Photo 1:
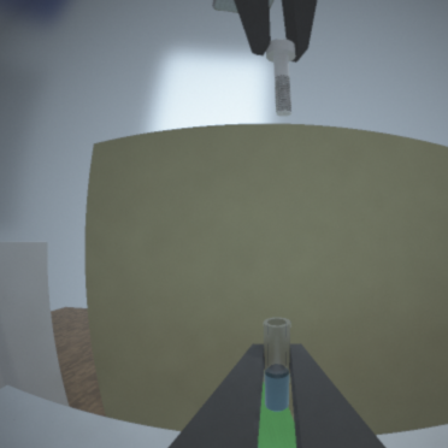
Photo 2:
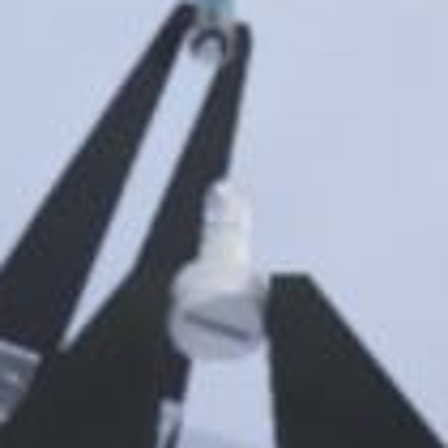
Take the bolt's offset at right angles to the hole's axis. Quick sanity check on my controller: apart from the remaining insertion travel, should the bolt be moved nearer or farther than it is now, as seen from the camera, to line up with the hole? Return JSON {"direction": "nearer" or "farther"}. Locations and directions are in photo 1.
{"direction": "nearer"}
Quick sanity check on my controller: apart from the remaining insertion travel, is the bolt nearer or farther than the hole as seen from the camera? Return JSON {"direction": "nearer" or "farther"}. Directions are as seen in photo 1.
{"direction": "farther"}
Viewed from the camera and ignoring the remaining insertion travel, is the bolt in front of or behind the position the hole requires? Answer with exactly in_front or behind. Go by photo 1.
behind
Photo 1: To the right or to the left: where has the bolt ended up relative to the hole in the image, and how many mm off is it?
To the right, 2.0 mm
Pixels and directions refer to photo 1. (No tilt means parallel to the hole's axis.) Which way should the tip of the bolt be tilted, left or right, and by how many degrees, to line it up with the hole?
Left, 2 degrees
